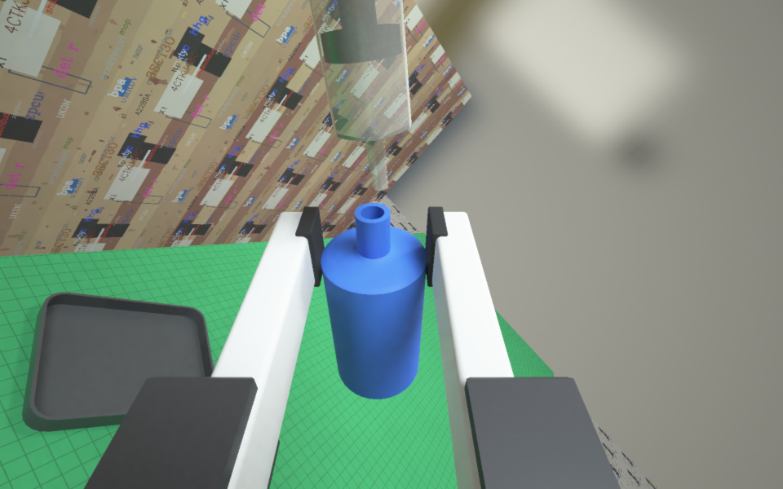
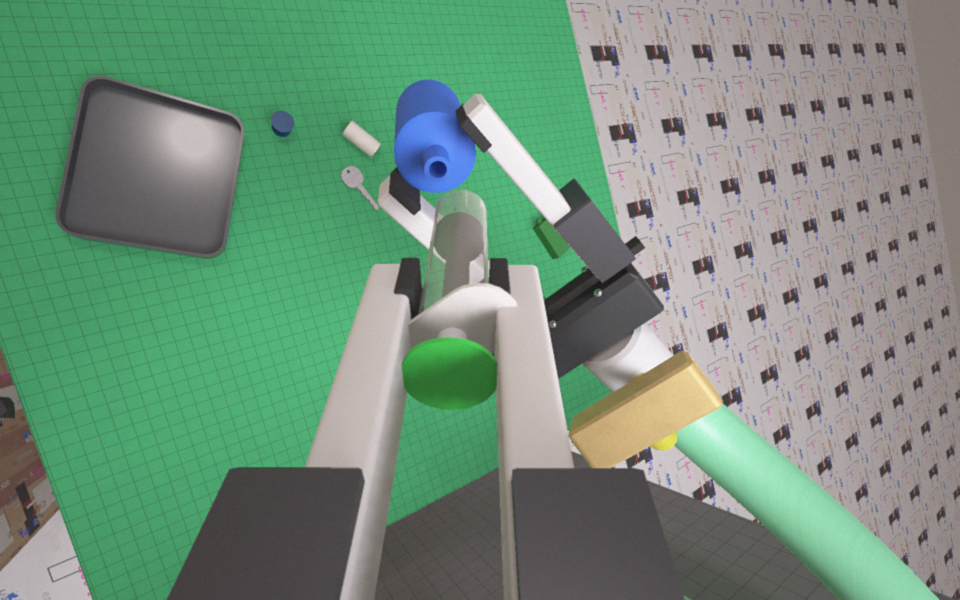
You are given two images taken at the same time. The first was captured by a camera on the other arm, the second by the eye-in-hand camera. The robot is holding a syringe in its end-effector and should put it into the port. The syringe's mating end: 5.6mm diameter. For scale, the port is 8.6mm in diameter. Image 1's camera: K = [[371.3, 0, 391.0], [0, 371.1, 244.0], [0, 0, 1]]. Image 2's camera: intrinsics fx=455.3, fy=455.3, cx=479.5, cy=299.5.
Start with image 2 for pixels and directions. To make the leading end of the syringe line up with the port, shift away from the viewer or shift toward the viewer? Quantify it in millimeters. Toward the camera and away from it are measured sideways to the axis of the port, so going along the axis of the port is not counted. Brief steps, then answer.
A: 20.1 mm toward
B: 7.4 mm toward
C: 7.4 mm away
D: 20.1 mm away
Image 2: tip at (462, 194), port at (438, 169)
Image 1: tip at (380, 187), port at (372, 212)
Let g be the gap along the axis, d the offset away from image 2's camera, and s the offset to the right in image 2
s ≈ 8.7 mm
In image 2 it looks 12.4 mm out along the axis: 0.36 g + 0.93 d - 0.05 s = 12.4
In image 1 it looks 7.6 mm out along the axis: 0.83 g - 0.46 d - 0.32 s = 7.6
Solving: g = 16.6 mm, d = 7.4 mm
Answer: B

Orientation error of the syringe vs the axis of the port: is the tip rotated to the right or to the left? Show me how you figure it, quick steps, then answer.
Tip at (462, 194)
50 mm back along its center line: (458, 252)
If it were straight, that would be at (476, 251)
The difference has a component of 17.6 px to the left
At about 2.71 px/mm, that's 17.6 / 2.71 = 6.5 mm
Its tail end leans asin(6.5 / 50) = 7° that way, so its tip points to the right
Answer: Right

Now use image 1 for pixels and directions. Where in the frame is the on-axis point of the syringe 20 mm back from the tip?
(372, 122)

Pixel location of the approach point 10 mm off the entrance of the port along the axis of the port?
(371, 188)

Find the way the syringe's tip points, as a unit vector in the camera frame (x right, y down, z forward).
[0.10, 0.82, 0.56]

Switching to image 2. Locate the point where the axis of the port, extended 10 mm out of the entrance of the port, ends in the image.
(439, 177)

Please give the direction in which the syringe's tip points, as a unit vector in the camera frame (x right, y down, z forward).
[0.00, -0.61, 0.79]

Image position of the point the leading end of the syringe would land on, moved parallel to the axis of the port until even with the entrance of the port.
(458, 180)

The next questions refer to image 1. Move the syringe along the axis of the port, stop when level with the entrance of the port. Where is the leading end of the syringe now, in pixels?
(381, 230)
